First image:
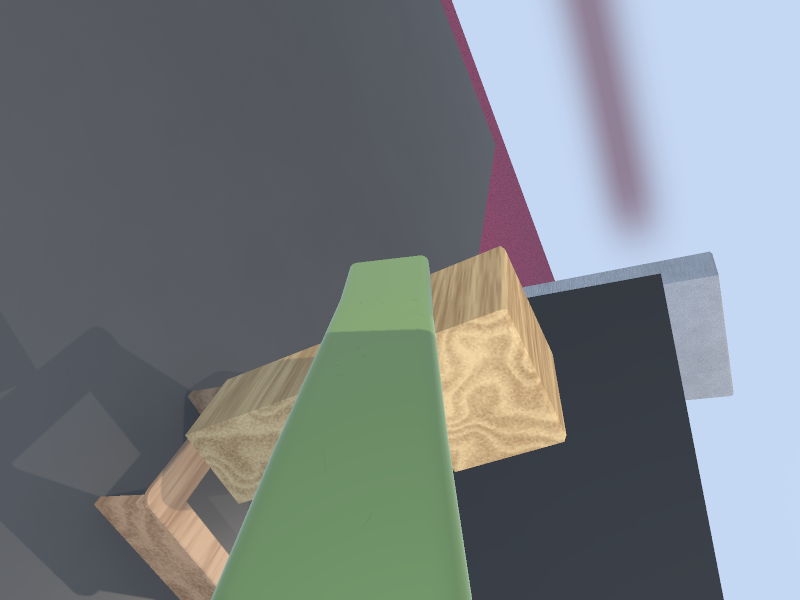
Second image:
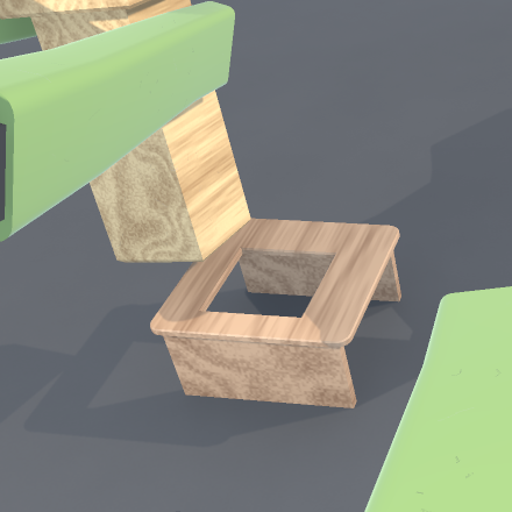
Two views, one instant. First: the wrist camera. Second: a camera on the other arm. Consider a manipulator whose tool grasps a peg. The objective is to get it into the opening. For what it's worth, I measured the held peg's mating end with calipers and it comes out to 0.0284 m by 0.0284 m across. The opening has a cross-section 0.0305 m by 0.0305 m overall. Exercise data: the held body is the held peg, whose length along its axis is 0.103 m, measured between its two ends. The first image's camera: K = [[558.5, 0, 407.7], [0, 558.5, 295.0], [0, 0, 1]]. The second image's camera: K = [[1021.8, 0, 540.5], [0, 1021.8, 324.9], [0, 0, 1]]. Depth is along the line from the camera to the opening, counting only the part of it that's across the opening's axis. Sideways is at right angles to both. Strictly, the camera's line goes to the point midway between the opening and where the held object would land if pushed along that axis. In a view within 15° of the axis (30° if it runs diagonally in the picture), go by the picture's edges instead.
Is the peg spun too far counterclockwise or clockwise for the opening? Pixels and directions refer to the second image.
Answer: Clockwise
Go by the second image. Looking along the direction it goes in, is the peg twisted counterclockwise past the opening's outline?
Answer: No.
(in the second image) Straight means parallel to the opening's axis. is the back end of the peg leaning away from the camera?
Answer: yes
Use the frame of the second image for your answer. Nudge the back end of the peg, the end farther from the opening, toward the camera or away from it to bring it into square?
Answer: Toward the camera
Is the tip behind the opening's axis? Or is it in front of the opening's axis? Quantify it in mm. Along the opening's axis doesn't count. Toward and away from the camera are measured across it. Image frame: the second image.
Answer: behind, 13.6 mm
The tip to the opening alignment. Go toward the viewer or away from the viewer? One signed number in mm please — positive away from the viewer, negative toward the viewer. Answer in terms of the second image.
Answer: -13.6
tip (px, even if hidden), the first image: (229, 440)
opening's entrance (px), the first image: (236, 494)
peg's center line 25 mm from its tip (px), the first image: (293, 418)
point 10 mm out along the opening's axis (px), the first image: (259, 493)
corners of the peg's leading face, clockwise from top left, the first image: (224, 385), (265, 443), (235, 499), (186, 436)
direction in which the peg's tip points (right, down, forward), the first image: [-0.88, 0.35, 0.31]
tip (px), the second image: (186, 242)
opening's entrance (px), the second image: (269, 280)
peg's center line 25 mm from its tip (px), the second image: (161, 163)
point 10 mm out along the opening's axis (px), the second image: (262, 253)
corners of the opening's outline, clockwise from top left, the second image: (241, 248), (334, 253), (300, 316), (201, 309)
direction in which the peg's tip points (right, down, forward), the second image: [0.12, 0.87, 0.48]
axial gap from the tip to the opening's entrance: 11.6 mm
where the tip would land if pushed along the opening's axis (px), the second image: (197, 273)
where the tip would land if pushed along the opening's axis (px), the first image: (203, 442)
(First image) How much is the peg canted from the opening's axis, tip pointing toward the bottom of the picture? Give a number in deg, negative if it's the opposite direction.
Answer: 11
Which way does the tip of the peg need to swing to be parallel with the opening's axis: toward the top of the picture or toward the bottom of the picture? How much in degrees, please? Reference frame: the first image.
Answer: up, 11°
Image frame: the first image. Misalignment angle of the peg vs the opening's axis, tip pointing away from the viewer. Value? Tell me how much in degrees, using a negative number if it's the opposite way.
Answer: -3
